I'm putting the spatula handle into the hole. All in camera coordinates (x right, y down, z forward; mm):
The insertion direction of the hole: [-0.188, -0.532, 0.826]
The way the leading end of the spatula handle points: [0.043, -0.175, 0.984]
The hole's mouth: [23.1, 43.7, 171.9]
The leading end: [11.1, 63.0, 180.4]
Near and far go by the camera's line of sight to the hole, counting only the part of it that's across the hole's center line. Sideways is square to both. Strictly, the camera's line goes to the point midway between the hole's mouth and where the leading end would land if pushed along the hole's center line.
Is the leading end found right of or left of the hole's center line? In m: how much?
left, 0.0175 m
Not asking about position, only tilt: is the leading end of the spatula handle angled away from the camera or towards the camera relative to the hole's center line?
away
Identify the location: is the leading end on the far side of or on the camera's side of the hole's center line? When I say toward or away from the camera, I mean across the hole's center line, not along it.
far side
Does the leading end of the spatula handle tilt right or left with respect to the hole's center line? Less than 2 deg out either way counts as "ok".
right
